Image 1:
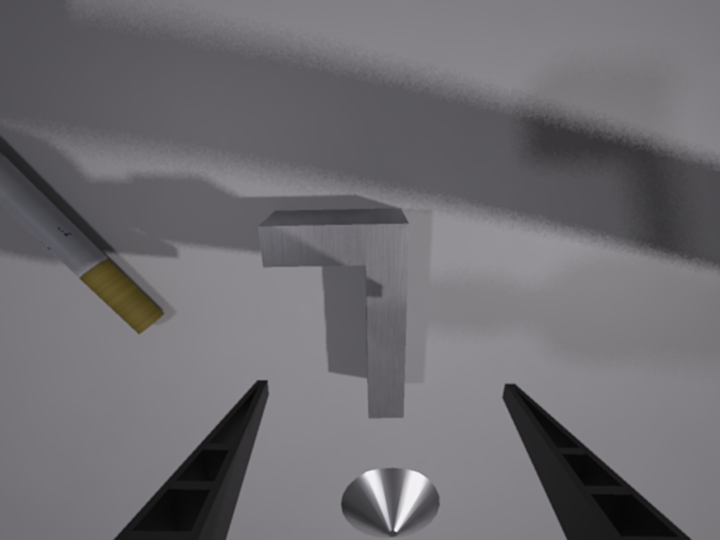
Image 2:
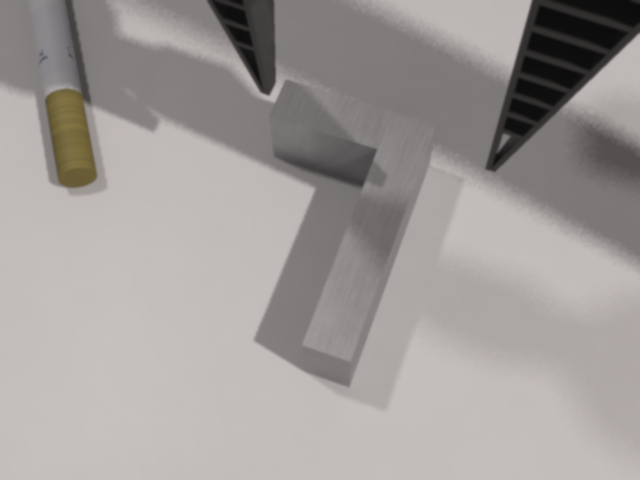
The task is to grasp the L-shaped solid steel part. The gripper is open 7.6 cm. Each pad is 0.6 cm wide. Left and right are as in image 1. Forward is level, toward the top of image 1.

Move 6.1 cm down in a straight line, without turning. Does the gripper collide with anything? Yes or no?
No
